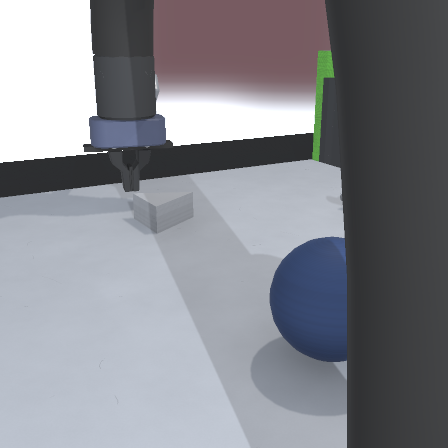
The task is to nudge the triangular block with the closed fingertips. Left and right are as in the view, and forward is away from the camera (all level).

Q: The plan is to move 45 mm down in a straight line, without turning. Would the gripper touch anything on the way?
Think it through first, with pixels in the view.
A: Path of the gripper's tip: (131, 189) to (133, 228)
Height above the table: 23 mm to -23 mm
After 23 mm, a finger hits the table at (132, 206).
Answer: Yes.
